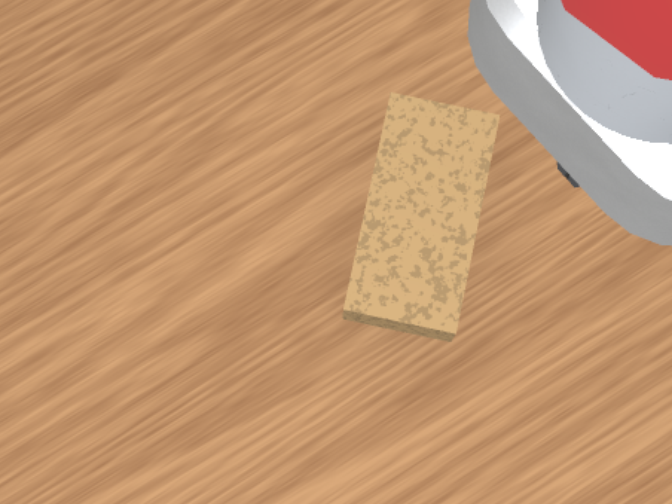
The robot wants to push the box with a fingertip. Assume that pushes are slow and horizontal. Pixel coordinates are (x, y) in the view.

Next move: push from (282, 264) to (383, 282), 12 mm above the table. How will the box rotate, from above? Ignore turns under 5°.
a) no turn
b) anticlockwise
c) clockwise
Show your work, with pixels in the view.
In the view, it goes mostly right.
The center of mass is at (420, 217).
The push's line passes below the center of mass.
Pushing right, below the center of mass, turns it counterclockwise.
Answer: b
